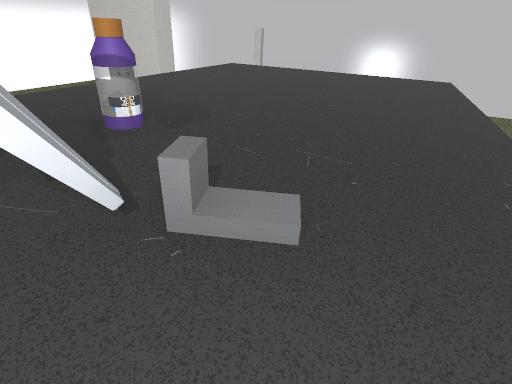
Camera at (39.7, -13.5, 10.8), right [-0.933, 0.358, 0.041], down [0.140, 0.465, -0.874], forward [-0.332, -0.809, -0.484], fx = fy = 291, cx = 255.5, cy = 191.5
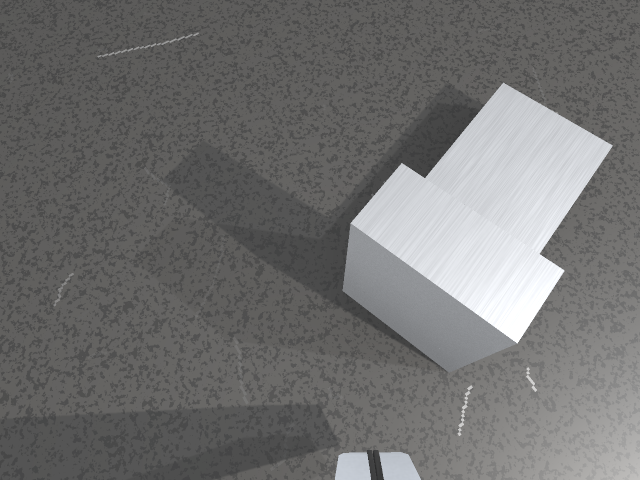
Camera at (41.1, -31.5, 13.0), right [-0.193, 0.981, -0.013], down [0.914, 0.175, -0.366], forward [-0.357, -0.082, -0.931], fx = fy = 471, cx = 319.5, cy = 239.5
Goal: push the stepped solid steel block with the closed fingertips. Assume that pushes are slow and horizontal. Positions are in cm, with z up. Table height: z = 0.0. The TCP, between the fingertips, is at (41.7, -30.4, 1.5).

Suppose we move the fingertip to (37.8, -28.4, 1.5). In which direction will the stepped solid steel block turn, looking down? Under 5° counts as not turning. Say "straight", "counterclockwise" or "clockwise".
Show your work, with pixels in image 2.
The push goes from (372, 465) to (477, 309).
In image 2, it goes mostly up.
The center of mass is at (465, 234).
The push's line passes right of the center of mass.
Pushing up, right of the center of mass, turns it counterclockwise.
Answer: counterclockwise
